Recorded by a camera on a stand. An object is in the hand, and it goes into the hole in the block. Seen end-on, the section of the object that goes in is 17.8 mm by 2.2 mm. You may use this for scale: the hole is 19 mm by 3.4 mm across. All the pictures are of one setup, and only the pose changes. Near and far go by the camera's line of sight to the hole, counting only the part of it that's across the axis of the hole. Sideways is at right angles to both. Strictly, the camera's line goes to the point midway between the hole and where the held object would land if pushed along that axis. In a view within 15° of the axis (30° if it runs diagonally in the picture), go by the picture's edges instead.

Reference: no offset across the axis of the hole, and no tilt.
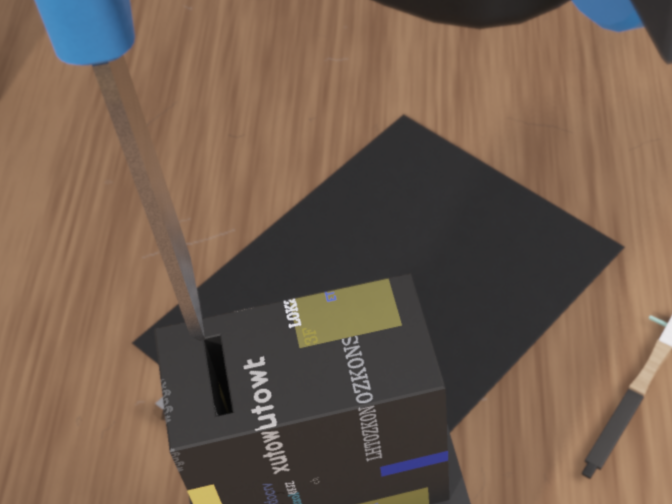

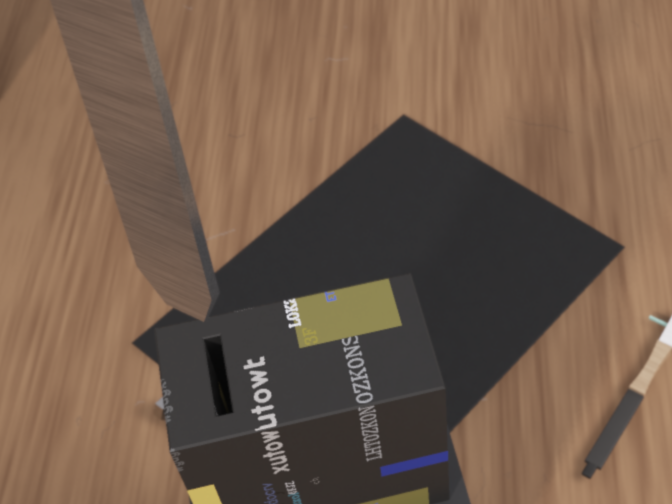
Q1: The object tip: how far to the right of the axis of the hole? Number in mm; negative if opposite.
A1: -1.5
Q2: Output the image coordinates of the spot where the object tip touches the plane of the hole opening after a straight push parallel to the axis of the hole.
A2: (212, 381)
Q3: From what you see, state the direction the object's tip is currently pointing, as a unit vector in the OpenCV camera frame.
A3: [0.05, 0.72, 0.70]

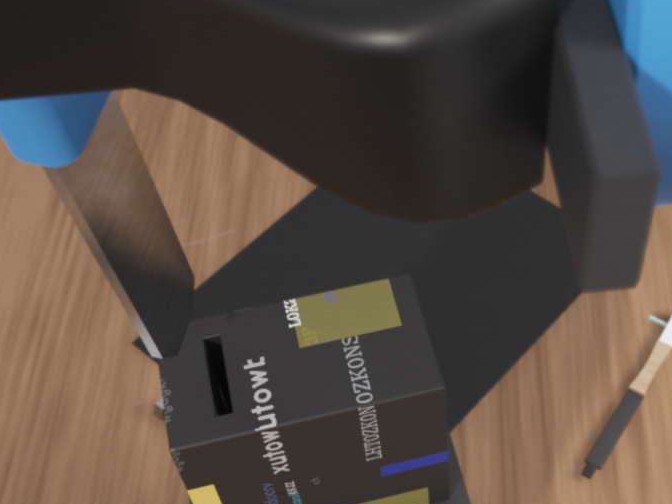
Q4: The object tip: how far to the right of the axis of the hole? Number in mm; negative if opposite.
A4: -3.8
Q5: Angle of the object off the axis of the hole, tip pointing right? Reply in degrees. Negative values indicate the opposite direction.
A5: 3
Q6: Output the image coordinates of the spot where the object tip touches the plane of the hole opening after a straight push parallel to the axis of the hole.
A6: (194, 364)
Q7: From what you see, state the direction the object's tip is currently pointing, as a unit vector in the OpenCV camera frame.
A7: [0.01, 0.46, 0.89]

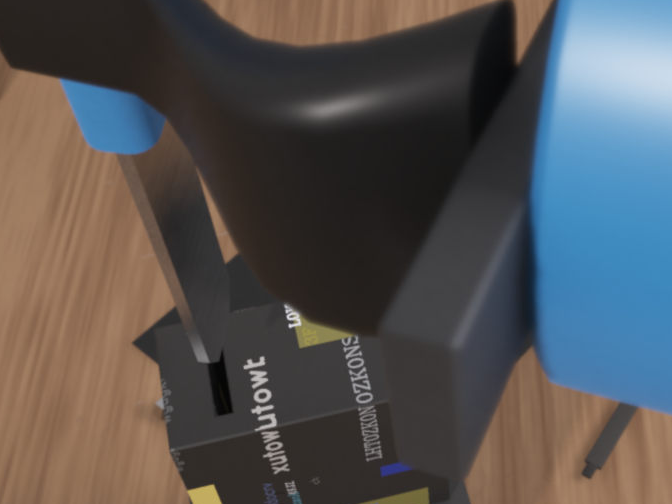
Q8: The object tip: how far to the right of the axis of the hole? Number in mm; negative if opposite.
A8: 2.7
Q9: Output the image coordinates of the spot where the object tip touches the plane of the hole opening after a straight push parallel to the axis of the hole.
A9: (231, 370)
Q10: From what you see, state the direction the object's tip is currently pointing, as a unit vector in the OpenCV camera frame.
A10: [-0.02, 0.50, 0.87]

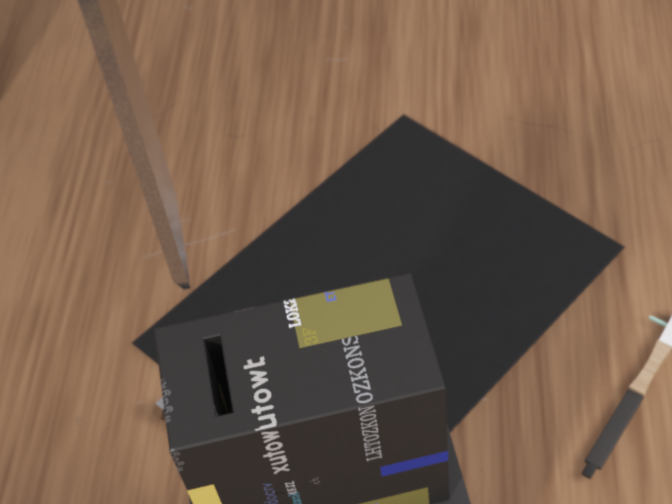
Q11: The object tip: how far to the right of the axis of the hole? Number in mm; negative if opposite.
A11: 0.6
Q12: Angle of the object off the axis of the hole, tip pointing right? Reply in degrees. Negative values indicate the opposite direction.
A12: -1
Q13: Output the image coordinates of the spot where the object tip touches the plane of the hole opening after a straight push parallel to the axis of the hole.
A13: (231, 405)
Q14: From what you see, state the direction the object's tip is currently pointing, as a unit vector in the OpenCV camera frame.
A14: [0.00, 0.58, 0.81]

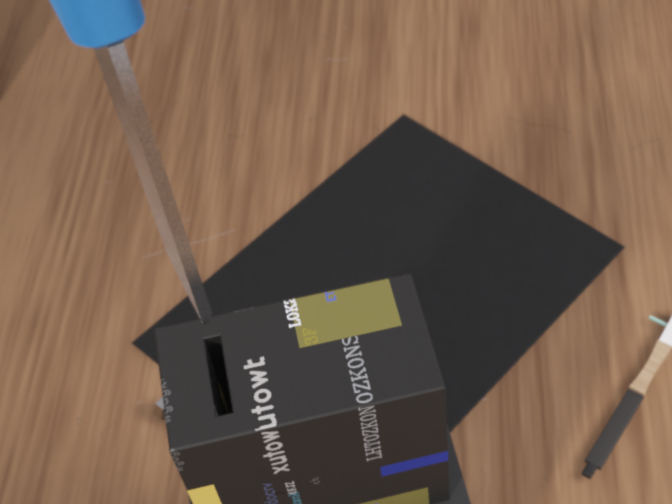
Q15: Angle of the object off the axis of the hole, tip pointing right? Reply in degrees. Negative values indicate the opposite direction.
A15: 0
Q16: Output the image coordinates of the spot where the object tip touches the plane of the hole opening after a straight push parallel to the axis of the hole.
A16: (214, 358)
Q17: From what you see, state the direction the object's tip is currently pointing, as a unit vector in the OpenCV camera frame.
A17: [0.02, 0.59, 0.81]

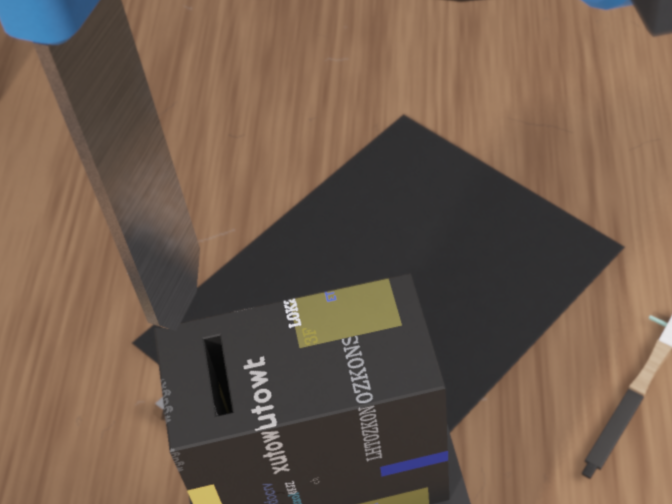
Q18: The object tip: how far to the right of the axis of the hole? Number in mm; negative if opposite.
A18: -2.0
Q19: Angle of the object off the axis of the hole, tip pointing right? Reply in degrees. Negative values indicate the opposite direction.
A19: 0
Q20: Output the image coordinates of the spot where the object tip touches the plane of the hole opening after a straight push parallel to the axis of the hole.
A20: (207, 376)
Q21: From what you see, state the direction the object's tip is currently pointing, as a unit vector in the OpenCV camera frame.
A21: [0.02, 0.59, 0.81]

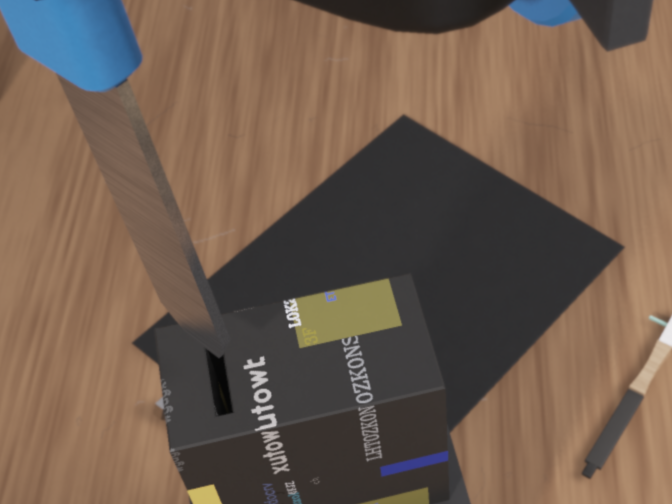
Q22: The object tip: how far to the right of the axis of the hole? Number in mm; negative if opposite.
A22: -0.4
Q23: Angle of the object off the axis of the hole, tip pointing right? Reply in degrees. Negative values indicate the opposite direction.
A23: 2
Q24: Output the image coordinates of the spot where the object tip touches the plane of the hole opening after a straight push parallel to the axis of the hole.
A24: (213, 367)
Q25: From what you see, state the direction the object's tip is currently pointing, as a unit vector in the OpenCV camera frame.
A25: [0.08, 0.62, 0.78]
